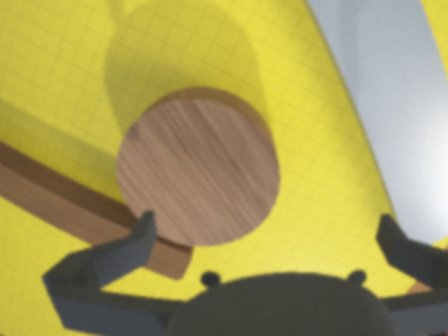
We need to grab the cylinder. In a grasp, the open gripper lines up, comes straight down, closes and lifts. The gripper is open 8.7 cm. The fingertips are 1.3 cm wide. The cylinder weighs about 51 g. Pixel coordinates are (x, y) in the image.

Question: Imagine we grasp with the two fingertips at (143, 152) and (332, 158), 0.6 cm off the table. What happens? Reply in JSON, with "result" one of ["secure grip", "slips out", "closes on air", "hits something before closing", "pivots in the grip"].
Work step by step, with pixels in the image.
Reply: Way in: a finger hits the cylinder at (125, 179).
Answer: {"result": "hits something before closing"}
